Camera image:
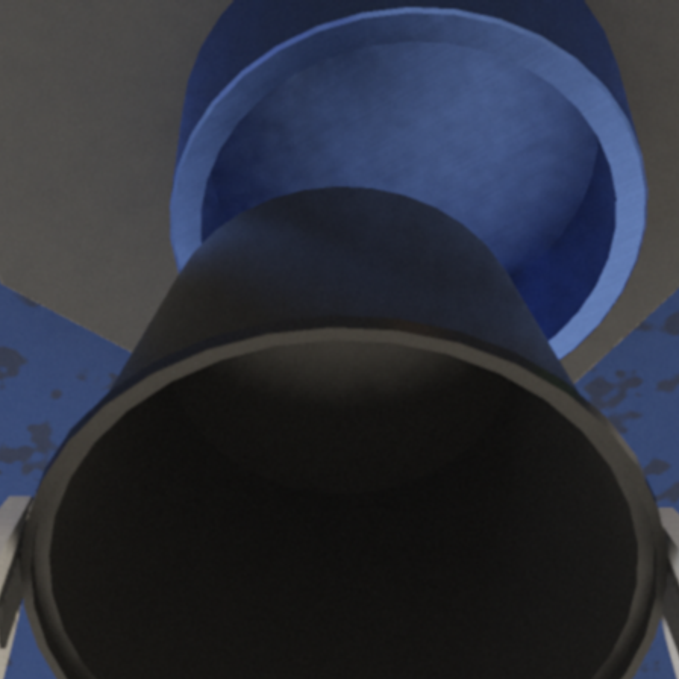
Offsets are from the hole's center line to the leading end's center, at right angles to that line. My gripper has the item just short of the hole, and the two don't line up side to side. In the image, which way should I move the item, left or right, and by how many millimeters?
Right, 8.4 mm
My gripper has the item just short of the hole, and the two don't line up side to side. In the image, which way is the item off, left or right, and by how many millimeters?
Left, 8.4 mm
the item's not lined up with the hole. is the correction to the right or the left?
to the right
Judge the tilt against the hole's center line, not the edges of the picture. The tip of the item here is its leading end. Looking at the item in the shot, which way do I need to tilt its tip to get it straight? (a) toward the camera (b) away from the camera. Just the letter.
a
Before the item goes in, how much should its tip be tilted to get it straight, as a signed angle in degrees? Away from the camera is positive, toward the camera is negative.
-6°
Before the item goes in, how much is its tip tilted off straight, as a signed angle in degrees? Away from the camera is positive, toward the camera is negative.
+6°
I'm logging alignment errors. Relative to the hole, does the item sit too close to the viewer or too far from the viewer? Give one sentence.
It sits too far from the viewer.
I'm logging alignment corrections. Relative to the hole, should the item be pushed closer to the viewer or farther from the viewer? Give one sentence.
It should be pushed closer to the viewer.
